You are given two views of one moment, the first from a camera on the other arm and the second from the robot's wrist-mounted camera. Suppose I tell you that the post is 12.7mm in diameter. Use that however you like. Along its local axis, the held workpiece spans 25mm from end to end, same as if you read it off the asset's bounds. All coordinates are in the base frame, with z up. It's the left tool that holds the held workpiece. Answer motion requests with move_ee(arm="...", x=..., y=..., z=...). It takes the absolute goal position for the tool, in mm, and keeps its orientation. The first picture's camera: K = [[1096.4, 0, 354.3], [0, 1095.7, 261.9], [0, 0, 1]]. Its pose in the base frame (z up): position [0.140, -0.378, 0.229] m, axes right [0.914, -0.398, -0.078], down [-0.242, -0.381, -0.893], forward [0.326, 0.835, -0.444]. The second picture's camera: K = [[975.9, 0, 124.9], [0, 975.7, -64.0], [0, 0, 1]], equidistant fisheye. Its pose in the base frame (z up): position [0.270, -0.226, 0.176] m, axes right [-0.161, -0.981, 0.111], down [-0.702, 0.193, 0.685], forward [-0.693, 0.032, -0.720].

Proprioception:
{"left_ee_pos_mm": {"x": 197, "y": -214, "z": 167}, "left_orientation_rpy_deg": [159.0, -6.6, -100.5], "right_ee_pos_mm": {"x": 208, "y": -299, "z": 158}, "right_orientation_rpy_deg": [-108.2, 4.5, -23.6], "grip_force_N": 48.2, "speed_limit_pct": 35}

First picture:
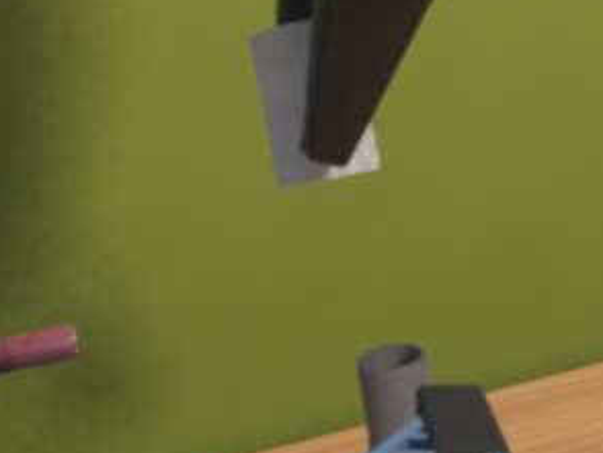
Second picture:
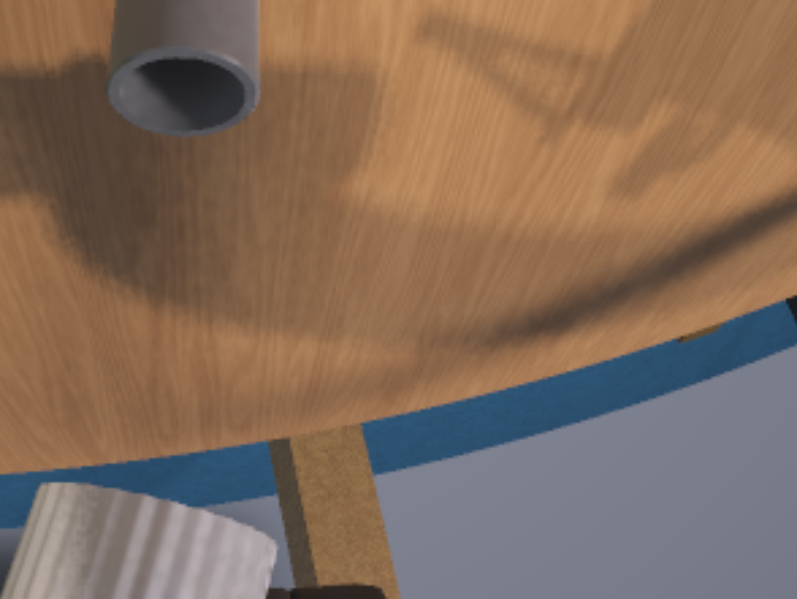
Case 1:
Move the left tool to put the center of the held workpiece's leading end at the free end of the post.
move_ee(arm="left", x=203, y=-221, z=134)
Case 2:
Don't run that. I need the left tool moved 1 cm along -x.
move_ee(arm="left", x=187, y=-214, z=167)
